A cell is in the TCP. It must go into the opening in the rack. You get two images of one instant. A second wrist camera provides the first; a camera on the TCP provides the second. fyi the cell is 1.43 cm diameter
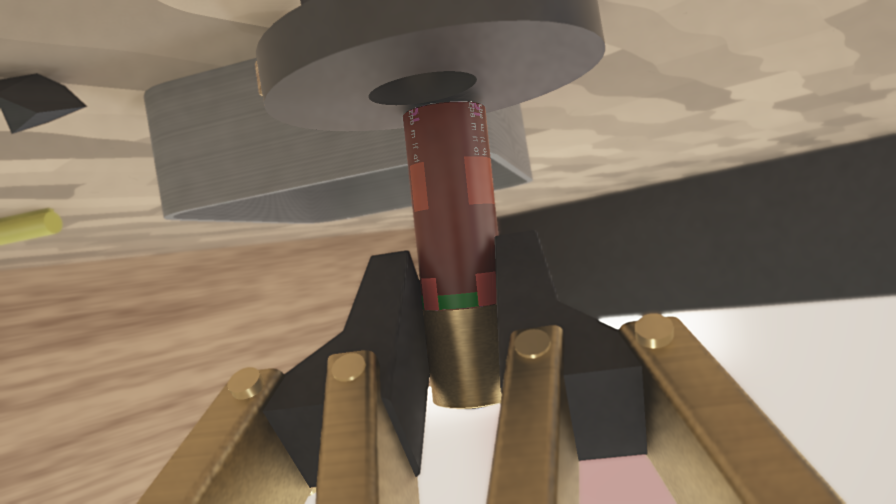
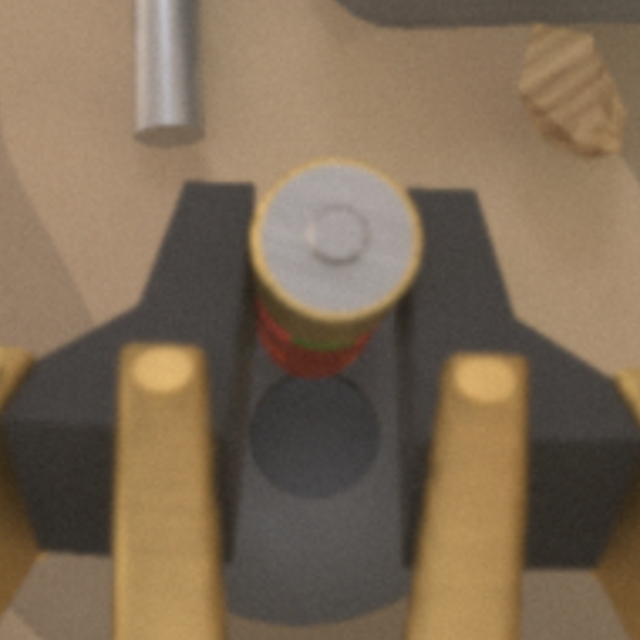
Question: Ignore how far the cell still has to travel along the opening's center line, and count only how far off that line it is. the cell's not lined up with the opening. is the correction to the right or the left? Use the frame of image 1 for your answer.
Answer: to the left
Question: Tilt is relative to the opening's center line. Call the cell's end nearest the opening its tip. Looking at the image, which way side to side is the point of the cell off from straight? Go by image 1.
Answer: Right
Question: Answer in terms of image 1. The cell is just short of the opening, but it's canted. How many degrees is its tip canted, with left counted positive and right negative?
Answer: -4°
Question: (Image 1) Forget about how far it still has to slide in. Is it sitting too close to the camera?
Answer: No
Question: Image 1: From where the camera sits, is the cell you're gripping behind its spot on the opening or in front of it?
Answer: Behind
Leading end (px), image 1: (443, 110)
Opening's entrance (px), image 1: (422, 89)
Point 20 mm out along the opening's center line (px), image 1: (444, 219)
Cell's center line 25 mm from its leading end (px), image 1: (458, 254)
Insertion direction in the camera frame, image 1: [-0.17, -0.99, 0.01]
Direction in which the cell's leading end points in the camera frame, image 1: [-0.10, -0.99, 0.01]
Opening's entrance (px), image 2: (314, 433)
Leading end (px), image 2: (312, 323)
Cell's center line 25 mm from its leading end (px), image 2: (322, 289)
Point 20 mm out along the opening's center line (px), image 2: (310, 423)
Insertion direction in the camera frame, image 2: [0.03, 0.26, 0.97]
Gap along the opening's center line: 0.6 mm
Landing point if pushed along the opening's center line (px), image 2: (312, 324)
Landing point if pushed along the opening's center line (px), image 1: (443, 107)
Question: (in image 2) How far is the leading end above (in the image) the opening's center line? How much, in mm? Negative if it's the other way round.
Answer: 14.1
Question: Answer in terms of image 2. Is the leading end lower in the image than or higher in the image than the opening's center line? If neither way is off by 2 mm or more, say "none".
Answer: Higher
